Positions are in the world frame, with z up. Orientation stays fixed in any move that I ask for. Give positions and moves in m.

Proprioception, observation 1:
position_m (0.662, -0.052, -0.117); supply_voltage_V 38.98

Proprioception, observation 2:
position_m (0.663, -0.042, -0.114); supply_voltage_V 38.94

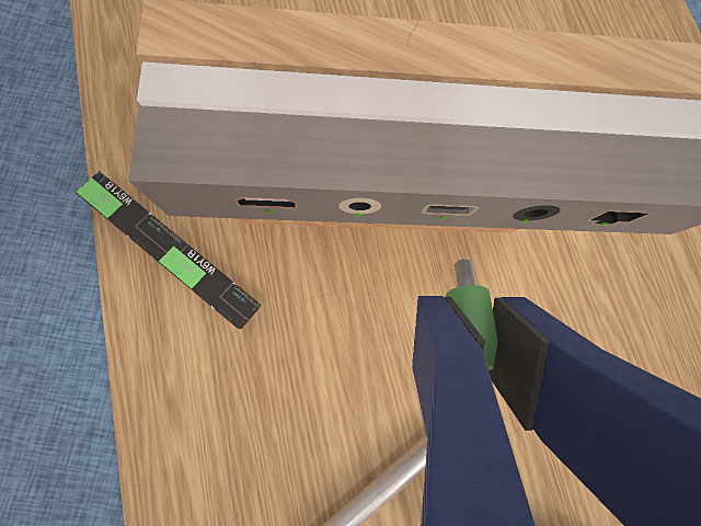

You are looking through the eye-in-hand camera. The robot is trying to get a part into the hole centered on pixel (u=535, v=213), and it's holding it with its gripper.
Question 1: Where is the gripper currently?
(0.663, -0.042, -0.114)

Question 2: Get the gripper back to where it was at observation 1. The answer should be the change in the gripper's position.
(-0.001, -0.010, -0.003)
